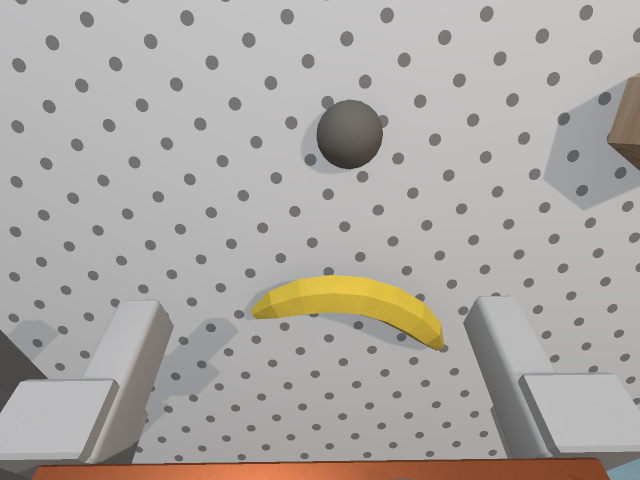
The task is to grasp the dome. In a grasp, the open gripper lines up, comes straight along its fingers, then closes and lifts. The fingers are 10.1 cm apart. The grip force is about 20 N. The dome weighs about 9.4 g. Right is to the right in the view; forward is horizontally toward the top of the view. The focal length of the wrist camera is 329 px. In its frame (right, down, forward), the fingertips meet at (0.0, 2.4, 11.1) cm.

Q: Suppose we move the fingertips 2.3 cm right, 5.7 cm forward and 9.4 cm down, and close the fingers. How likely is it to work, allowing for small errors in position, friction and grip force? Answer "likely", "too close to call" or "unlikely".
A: unlikely

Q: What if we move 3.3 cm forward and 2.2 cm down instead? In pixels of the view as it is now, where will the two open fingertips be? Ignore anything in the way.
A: (181, 203) and (454, 200)

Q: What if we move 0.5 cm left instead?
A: (154, 313) and (454, 309)

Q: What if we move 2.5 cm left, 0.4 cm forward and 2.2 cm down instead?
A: (125, 274) and (381, 271)

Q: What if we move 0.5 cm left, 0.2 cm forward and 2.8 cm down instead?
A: (185, 272) and (428, 269)

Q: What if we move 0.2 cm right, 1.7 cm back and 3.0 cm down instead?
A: (207, 310) and (436, 307)

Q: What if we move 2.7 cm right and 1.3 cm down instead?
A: (256, 293) and (526, 290)

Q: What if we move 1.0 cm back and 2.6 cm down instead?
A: (198, 301) and (437, 298)
